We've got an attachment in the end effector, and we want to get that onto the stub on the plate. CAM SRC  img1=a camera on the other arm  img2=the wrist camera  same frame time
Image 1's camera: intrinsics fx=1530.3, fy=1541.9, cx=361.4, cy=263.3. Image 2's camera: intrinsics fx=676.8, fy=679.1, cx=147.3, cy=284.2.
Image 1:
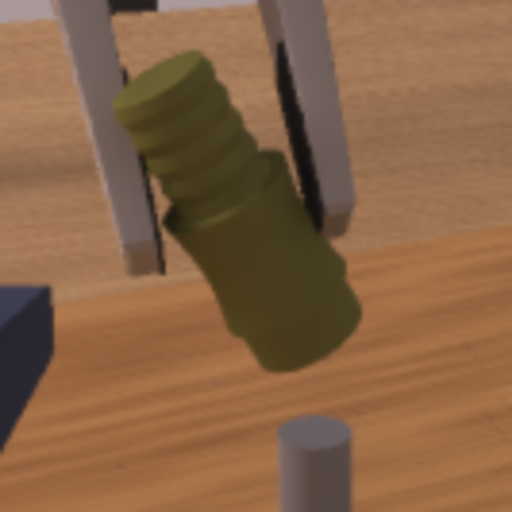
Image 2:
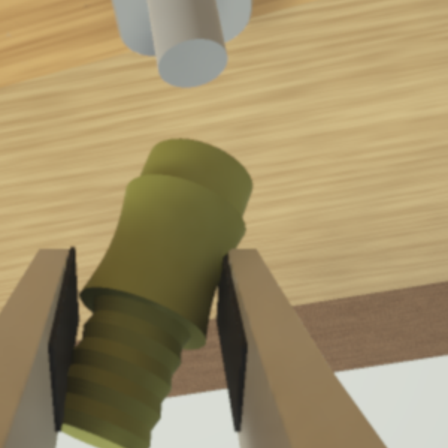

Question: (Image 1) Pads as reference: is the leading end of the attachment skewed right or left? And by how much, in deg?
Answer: right, 21 degrees
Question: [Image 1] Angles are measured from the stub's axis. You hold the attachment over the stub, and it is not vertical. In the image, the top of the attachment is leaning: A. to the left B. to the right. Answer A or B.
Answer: A
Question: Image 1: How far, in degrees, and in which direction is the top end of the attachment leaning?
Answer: 27° to the left
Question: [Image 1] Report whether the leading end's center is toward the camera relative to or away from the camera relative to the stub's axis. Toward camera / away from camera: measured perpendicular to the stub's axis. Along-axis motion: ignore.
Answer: toward
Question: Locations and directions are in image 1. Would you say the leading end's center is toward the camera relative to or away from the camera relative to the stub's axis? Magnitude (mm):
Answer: toward, 5 mm
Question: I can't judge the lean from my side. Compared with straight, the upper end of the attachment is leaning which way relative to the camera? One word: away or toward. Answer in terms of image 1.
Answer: toward
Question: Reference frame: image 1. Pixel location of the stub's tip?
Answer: (314, 431)
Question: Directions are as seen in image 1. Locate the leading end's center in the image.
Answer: (311, 335)
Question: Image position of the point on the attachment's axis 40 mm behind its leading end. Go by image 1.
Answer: (185, 125)
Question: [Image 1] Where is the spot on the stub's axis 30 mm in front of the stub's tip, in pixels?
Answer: (311, 260)
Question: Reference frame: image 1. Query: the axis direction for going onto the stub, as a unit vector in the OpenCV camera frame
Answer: [0.00, 0.94, 0.35]
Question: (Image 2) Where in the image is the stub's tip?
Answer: (192, 64)
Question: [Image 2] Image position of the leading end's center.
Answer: (201, 171)
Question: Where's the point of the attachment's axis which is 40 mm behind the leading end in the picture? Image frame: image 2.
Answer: (114, 389)
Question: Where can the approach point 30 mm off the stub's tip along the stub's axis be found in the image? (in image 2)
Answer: (220, 215)
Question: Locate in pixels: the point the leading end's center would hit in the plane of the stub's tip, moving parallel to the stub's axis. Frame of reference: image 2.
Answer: (185, 81)
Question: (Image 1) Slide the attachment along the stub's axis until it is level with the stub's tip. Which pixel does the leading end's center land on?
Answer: (312, 444)
